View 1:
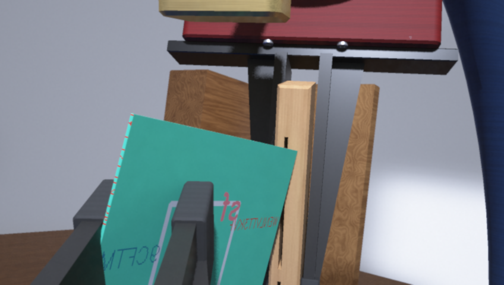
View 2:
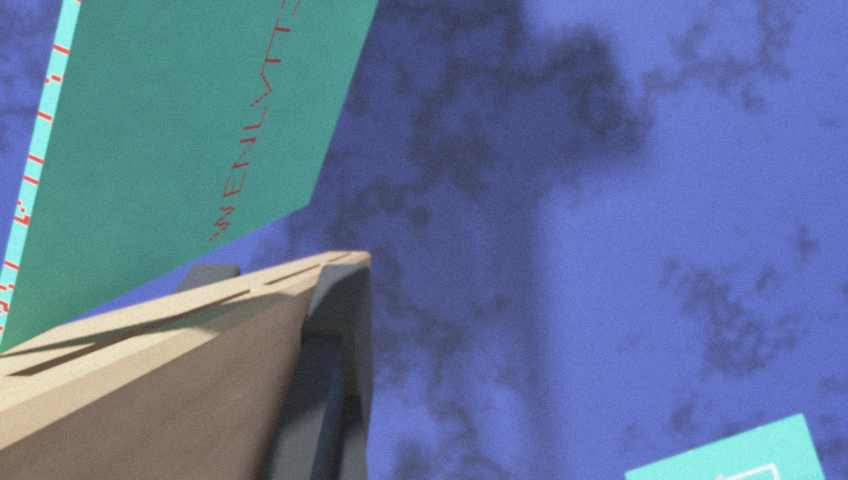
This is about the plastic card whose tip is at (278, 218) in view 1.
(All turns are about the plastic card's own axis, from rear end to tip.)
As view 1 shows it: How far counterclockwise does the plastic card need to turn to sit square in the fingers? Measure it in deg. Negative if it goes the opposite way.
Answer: 16

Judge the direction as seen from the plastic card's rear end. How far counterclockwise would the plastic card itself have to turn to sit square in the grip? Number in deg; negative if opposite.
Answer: 16

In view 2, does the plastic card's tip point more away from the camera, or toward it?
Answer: away

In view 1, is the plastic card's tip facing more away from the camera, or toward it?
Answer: away
